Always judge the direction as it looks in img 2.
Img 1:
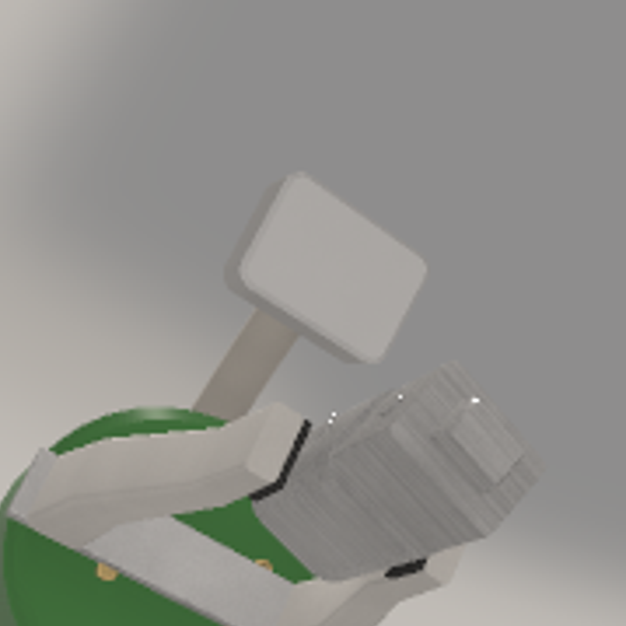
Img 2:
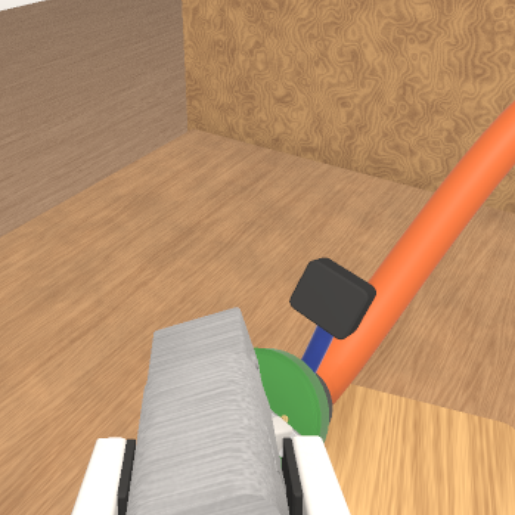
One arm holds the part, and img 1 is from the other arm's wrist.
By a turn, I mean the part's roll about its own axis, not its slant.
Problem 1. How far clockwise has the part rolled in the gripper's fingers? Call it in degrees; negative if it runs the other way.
-17
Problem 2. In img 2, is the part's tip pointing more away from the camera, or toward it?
away
